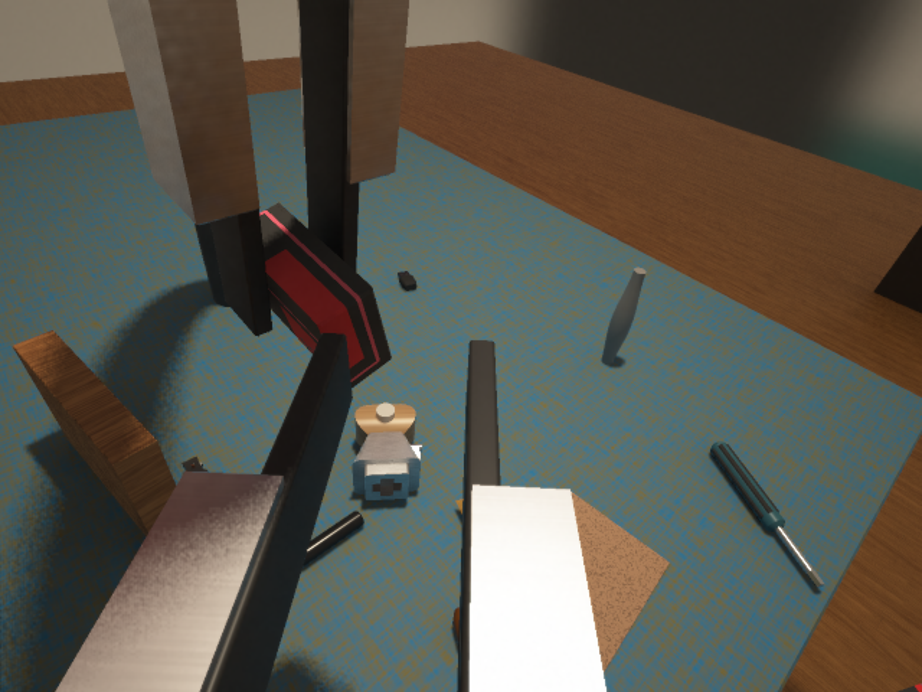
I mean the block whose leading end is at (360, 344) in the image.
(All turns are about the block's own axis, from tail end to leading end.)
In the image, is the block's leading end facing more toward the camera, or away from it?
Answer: toward
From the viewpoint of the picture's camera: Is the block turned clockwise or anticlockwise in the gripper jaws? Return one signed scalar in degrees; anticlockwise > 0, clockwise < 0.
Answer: 16.1
